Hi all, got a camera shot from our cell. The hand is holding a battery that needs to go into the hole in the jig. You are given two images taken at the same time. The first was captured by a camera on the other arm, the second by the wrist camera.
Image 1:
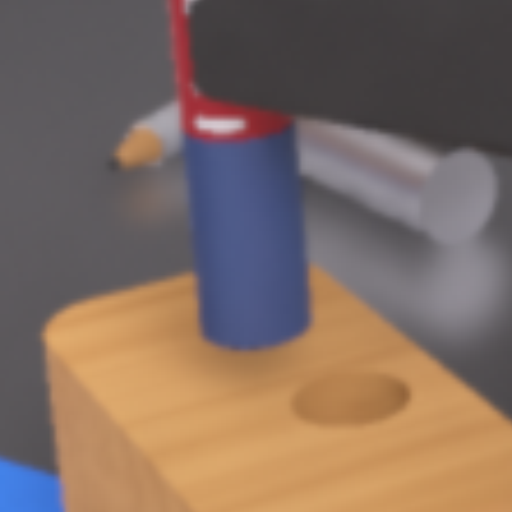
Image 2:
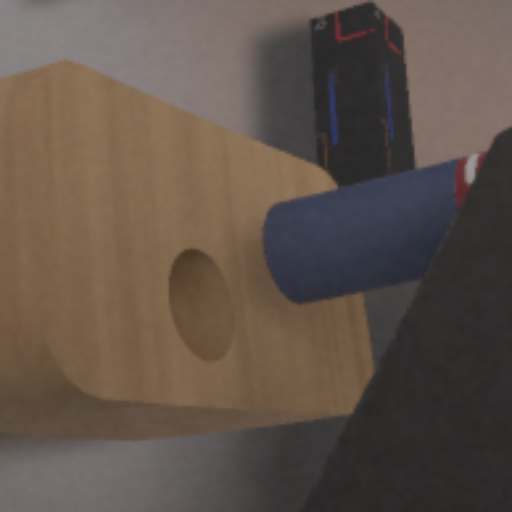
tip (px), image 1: (256, 327)
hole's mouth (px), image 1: (350, 398)
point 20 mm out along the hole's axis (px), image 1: (338, 249)
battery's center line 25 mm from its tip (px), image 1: (240, 141)
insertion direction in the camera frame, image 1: [0.07, 0.97, 0.23]
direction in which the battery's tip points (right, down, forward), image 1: [0.07, 0.97, 0.23]
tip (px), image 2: (288, 253)
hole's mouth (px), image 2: (202, 305)
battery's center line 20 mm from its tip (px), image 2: (422, 223)
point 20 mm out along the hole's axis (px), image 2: (340, 279)
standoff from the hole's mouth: 7.2 mm
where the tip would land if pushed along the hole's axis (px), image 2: (243, 263)
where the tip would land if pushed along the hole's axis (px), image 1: (261, 379)
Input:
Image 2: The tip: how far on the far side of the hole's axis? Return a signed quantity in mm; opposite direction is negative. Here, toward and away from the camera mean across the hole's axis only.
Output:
12.6
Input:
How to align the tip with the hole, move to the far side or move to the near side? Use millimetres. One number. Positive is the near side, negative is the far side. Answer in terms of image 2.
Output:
12.6
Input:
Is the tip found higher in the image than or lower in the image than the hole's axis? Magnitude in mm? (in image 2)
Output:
higher, 4.5 mm
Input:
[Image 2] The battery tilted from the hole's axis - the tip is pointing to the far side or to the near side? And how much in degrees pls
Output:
0 degrees
